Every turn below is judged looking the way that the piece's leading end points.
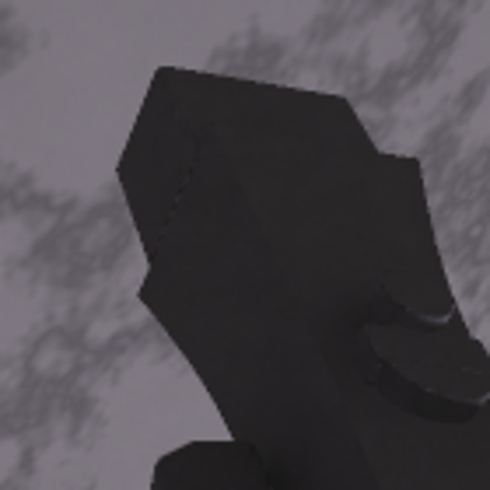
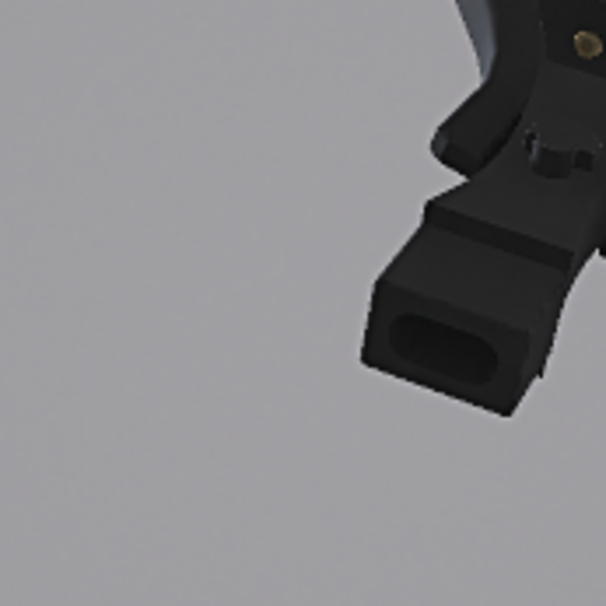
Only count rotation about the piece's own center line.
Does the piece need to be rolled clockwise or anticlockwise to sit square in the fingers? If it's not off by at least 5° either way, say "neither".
anticlockwise
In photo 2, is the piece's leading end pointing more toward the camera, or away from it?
toward
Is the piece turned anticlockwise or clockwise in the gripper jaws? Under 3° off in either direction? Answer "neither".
clockwise
